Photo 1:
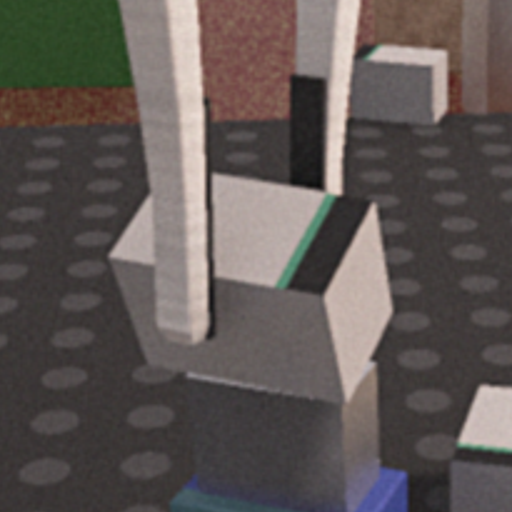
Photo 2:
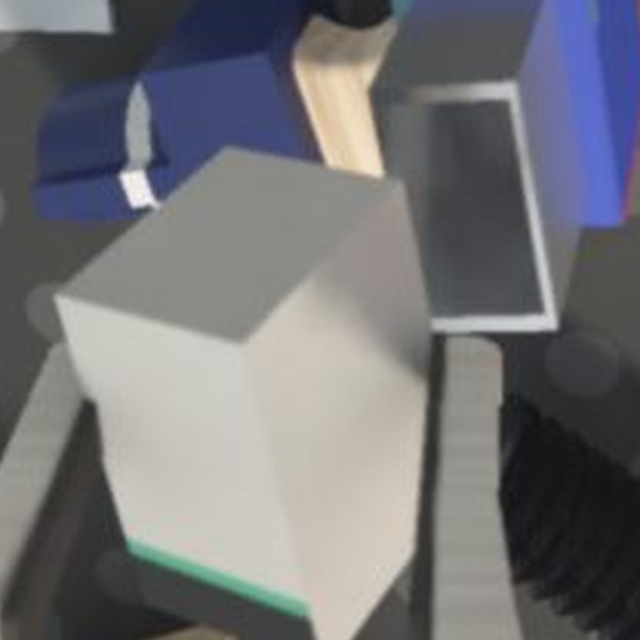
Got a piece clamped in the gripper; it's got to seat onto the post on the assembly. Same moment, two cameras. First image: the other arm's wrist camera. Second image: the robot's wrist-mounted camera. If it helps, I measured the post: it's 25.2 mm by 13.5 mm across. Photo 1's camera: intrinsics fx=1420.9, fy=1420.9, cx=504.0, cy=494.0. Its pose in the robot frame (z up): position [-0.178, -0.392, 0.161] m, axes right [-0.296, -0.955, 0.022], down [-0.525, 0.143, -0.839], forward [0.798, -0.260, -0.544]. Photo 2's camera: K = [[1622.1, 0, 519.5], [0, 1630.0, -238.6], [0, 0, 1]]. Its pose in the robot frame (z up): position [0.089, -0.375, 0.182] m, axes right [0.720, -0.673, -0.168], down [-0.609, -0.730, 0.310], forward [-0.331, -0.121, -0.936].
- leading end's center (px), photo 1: (272, 339)
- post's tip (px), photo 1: (281, 369)
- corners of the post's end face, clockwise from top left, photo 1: (185, 375), (226, 337), (376, 362), (341, 403)
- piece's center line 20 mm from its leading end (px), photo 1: (244, 233)
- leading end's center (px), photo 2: (347, 311)
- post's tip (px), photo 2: (463, 211)
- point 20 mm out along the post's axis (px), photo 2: (412, 357)
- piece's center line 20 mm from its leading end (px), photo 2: (197, 476)
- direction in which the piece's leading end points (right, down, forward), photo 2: [0.49, -0.35, 0.80]
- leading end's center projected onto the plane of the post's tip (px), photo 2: (376, 245)
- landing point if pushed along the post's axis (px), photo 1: (276, 399)
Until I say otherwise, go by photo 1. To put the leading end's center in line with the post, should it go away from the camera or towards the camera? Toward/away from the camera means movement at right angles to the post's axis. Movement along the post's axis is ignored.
away
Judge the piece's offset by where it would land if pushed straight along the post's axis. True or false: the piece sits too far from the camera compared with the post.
False
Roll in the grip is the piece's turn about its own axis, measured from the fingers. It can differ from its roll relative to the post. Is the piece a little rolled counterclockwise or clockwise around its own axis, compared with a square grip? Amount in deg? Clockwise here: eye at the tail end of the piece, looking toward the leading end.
counterclockwise, 10°
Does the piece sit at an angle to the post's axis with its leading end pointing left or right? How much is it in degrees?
right, 7°
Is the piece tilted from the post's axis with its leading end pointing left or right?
right
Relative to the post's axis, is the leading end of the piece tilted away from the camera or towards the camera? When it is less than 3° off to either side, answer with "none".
away
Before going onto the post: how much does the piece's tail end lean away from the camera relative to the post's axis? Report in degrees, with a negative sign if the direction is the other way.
-19
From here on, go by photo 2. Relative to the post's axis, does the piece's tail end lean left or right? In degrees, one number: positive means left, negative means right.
17
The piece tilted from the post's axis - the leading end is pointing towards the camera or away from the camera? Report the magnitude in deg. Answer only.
towards, 11°
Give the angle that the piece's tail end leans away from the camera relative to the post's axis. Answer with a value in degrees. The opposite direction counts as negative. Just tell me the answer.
11
